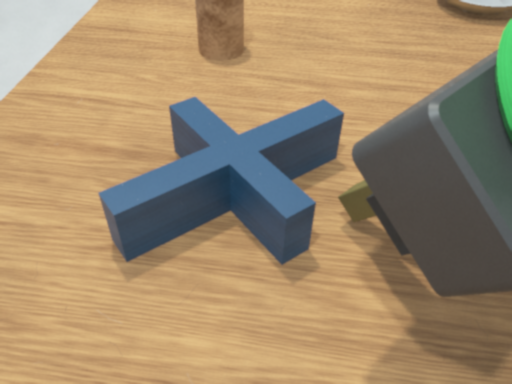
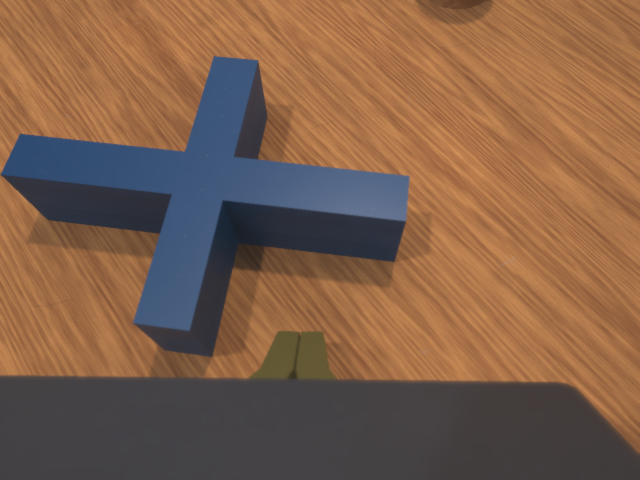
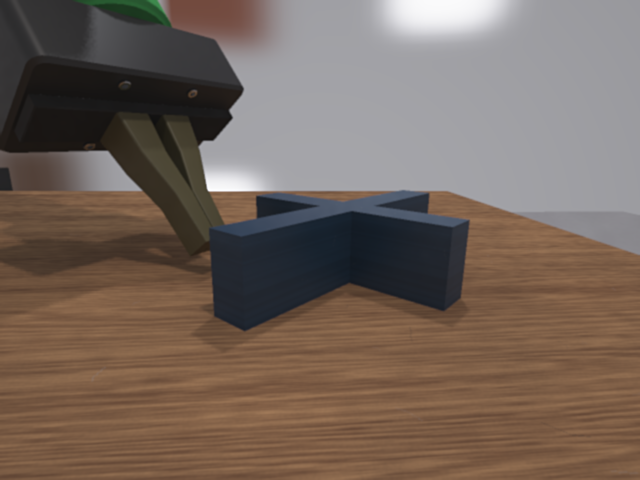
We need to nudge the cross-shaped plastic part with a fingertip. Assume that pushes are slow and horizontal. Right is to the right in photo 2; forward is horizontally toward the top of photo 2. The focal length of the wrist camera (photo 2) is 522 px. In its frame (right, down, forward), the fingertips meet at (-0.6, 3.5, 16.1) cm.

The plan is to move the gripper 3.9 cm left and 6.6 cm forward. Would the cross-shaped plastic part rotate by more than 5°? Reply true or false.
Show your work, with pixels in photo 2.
The push goes from (300, 353) to (196, 174).
In photo 2, it goes mostly up.
The center of mass is at (213, 199). Projected to the push's height, it's at (215, 205).
The push's line passes through the center of mass.
Pushing up, through the center of mass, slides it with almost no turn.
Answer: false
